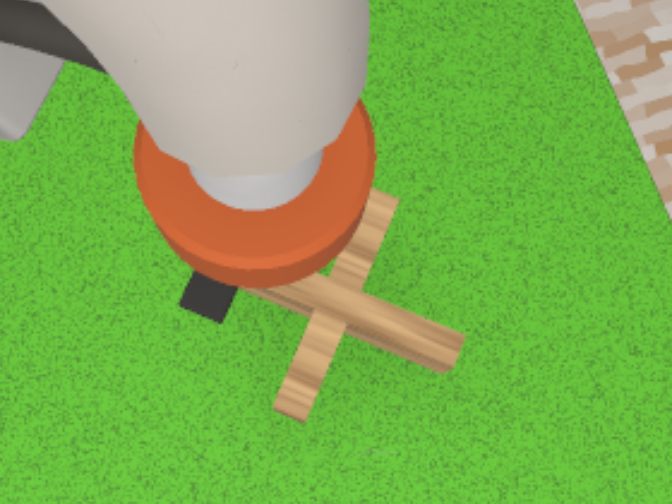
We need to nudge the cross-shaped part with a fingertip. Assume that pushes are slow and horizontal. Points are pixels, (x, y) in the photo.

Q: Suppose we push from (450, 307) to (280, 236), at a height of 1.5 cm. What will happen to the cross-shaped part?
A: It slides, and turns counterclockwise by about 40° (seen from above).
